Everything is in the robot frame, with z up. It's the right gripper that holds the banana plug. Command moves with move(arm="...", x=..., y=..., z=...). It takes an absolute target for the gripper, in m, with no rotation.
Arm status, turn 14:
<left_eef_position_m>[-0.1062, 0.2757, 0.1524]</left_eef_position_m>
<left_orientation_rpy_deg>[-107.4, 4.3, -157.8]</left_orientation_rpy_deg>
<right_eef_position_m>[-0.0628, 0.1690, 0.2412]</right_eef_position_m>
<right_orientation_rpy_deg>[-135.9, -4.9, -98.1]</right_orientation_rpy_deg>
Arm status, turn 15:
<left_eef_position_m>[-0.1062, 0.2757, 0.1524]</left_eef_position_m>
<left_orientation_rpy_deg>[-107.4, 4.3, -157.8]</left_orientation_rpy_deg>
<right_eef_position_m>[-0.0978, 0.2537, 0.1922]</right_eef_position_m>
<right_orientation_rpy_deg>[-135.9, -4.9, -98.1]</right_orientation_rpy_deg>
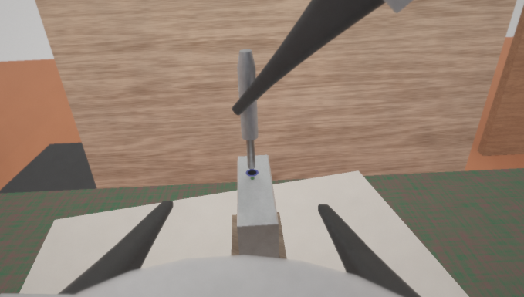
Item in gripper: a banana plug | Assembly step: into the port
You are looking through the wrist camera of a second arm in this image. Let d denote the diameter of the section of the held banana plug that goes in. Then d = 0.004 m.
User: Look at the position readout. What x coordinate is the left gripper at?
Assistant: -0.1062 m
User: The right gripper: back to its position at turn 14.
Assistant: move(arm="right", x=-0.0628, y=0.1690, z=0.2412)
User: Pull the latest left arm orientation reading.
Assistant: [-107.4, 4.3, -157.8]
